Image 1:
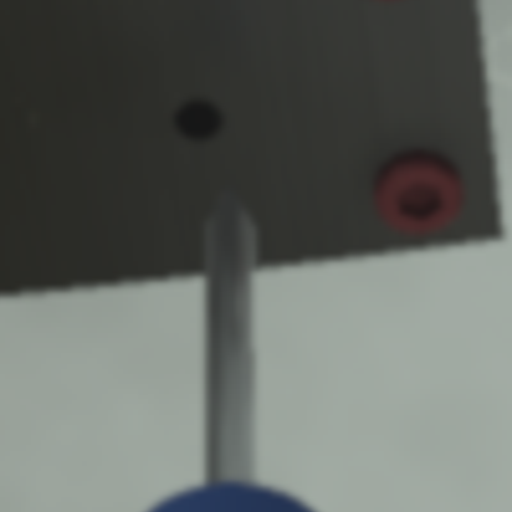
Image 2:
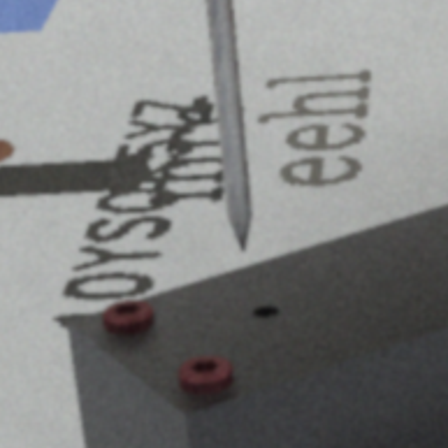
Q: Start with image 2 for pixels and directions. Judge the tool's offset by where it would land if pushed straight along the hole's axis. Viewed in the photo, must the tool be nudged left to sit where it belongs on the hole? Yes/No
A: No

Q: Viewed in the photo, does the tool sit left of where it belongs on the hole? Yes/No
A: Yes

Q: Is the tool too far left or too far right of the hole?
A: left
